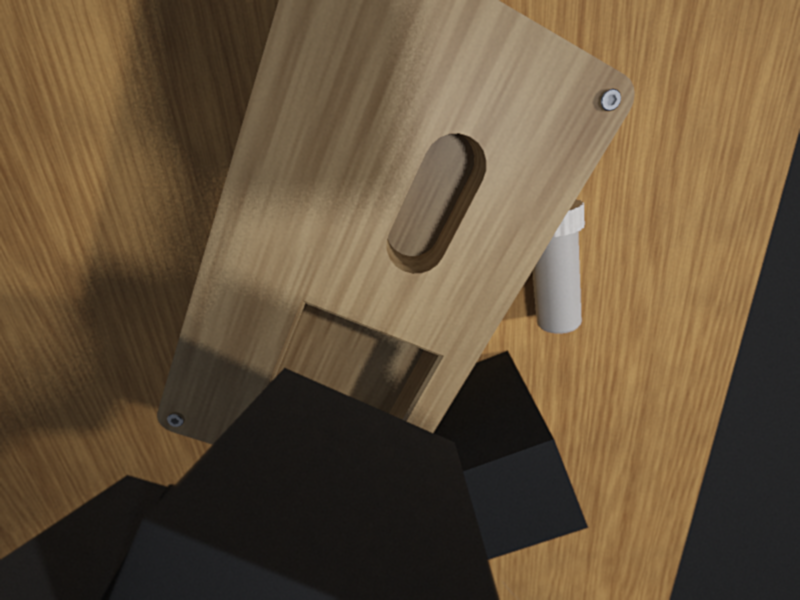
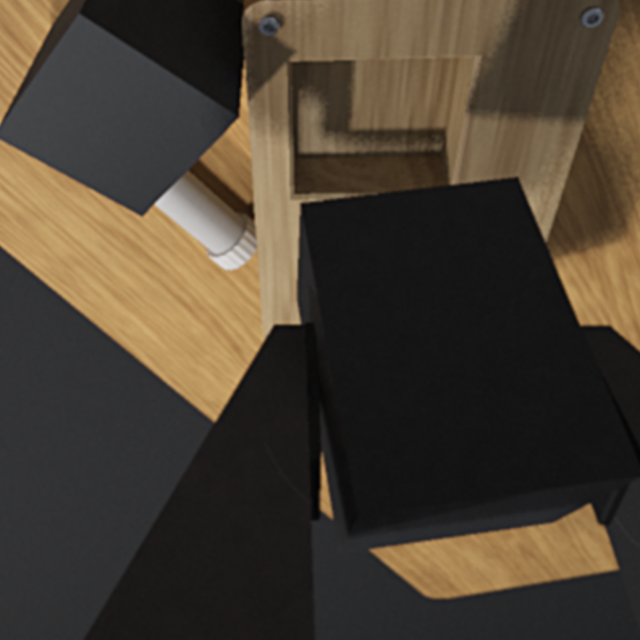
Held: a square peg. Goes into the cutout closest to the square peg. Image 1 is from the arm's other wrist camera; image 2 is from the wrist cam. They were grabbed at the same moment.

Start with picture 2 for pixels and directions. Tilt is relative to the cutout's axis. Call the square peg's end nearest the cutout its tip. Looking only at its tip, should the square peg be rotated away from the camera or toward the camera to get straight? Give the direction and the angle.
Away from the camera, 15°
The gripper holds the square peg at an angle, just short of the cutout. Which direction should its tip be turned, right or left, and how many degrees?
Right, 5 degrees
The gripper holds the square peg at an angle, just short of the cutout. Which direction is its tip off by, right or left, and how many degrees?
Left, 5 degrees
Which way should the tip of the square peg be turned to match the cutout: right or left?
Right
